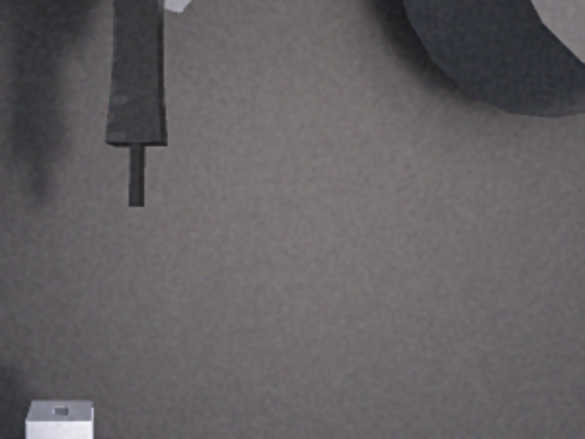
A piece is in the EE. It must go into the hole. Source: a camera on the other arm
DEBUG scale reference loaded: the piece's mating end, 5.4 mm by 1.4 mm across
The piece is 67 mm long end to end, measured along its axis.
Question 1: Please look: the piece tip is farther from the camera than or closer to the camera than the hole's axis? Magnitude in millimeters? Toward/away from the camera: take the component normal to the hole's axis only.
farther, 1.4 mm
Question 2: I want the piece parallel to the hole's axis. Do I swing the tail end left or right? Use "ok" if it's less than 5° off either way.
ok
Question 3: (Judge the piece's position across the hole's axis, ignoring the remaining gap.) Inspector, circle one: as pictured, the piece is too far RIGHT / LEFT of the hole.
Right
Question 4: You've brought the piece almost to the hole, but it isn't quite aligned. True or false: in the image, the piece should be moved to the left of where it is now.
True
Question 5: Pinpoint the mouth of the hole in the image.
x=60, y=410
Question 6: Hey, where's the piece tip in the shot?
x=136, y=206
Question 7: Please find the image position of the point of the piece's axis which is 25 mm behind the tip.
x=139, y=1
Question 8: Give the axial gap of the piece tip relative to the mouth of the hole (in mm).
28.6 mm
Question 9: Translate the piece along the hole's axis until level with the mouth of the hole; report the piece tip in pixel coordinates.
x=132, y=408
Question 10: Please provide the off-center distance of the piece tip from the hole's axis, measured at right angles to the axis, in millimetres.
11.0 mm
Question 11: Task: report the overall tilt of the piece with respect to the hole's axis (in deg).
0°
